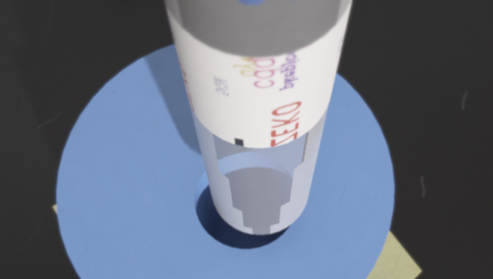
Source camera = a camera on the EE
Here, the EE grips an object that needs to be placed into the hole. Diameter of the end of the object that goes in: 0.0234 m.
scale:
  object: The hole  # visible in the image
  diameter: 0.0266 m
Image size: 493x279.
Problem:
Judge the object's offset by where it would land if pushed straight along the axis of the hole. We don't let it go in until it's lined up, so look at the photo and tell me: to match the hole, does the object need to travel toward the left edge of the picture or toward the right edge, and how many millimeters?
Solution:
Toward the left edge, 4 mm
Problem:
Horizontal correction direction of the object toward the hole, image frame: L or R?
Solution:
L
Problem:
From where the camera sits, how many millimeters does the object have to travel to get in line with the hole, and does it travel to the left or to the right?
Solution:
4 mm, to the left
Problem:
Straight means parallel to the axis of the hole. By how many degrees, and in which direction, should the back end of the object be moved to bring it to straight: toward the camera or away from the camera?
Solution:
2°, away from the camera
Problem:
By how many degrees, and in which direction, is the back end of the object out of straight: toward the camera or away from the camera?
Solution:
2°, toward the camera
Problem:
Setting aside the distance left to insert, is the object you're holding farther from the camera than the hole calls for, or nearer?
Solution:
Nearer
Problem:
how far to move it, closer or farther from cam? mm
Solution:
farther, 1 mm
